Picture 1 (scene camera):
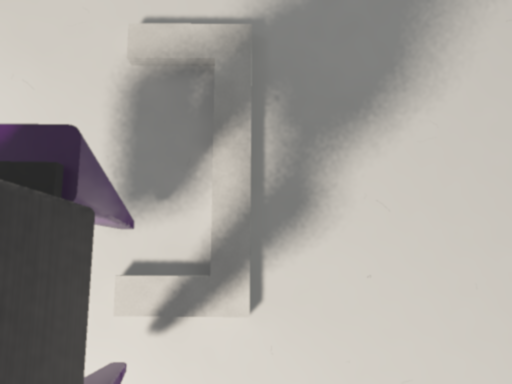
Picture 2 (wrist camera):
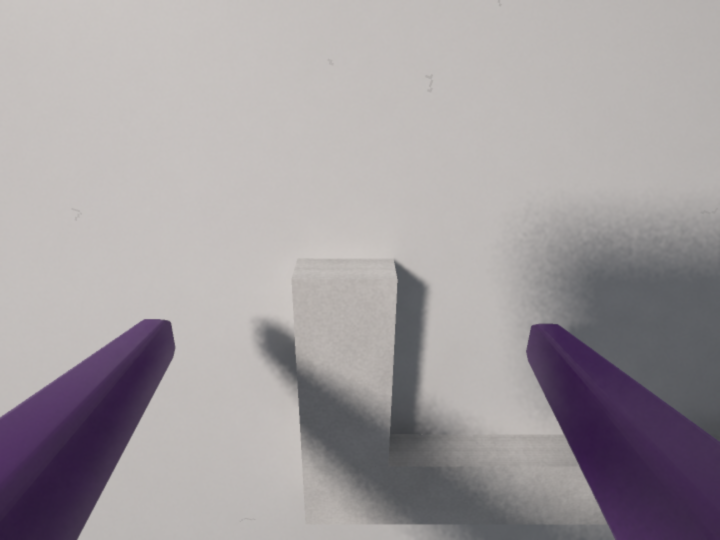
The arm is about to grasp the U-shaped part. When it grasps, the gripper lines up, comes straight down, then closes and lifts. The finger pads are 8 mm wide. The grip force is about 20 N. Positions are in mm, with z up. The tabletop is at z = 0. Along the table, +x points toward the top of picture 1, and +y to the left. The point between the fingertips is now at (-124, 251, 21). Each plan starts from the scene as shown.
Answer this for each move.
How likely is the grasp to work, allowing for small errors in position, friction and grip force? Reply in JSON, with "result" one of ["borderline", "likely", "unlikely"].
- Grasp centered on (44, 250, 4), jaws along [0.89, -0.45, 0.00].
{"result": "unlikely"}
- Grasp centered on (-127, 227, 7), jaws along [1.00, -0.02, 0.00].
{"result": "likely"}
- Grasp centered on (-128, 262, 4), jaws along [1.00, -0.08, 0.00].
{"result": "borderline"}
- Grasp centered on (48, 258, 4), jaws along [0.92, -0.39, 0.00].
{"result": "unlikely"}
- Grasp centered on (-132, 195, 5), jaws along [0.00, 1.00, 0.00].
{"result": "unlikely"}
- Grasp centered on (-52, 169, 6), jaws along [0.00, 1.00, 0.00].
{"result": "unlikely"}
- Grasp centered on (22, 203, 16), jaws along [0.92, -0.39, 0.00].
{"result": "unlikely"}
